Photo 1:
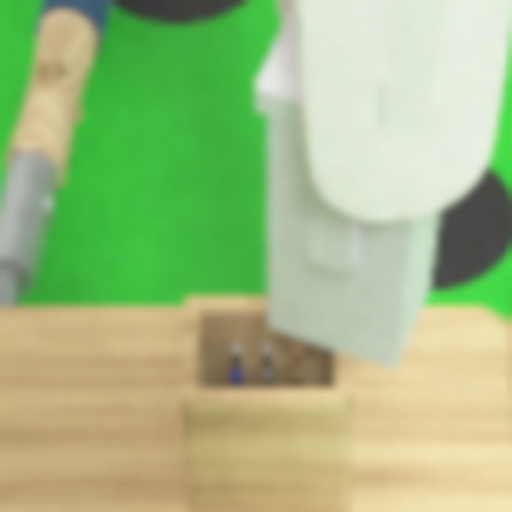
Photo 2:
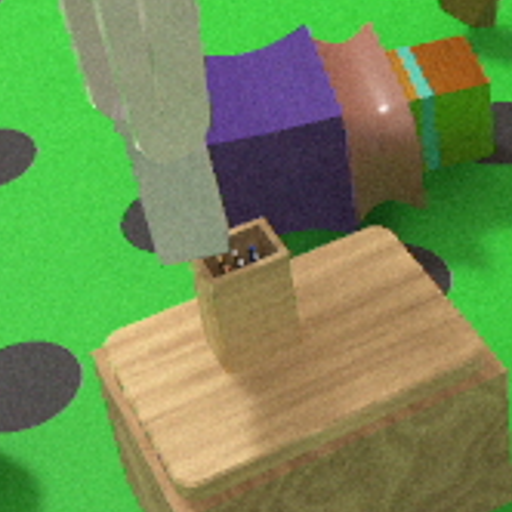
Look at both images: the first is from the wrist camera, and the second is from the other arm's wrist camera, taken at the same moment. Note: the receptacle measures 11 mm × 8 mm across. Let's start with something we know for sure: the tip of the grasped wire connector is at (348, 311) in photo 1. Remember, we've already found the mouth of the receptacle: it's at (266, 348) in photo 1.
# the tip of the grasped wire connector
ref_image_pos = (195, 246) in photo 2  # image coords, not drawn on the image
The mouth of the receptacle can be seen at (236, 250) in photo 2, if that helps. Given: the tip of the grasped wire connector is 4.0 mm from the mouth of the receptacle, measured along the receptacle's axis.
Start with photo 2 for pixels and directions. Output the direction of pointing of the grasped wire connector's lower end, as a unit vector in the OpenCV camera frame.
[0.16, 0.85, 0.50]

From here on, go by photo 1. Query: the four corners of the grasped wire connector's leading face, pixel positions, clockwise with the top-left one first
(301, 251), (427, 293), (395, 372), (268, 329)

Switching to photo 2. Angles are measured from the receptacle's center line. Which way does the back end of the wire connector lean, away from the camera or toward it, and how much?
Away from the camera, 7.5 degrees.

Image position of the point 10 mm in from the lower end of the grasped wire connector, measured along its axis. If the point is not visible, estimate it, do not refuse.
(179, 192)

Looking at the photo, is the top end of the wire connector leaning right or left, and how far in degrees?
Left, 3.5°

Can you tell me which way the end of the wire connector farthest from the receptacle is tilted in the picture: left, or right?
Left

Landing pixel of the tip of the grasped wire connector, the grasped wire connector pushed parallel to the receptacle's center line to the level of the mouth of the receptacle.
(199, 265)

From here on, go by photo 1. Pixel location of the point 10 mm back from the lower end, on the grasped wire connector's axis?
(353, 230)

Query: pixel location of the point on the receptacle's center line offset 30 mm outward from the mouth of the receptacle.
(254, 30)

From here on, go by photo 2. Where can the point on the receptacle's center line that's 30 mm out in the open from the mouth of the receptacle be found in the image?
(208, 96)

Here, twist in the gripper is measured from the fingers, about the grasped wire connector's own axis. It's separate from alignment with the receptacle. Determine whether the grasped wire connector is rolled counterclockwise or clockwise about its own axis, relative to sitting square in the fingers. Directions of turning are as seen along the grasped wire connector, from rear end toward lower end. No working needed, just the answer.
clockwise

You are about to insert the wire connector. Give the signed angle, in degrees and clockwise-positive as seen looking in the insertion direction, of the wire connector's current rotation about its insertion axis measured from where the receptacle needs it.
+20.2°

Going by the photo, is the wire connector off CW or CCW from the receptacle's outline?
It's off 20.2° CW.

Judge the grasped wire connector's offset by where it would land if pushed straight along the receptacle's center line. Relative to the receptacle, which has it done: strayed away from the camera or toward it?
toward

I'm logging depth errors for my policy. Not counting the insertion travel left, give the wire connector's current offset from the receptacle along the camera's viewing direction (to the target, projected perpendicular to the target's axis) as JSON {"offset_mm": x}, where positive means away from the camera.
{"offset_mm": -1.8}

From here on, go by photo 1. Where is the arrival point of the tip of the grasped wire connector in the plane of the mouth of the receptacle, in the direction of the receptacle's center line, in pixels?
(347, 347)
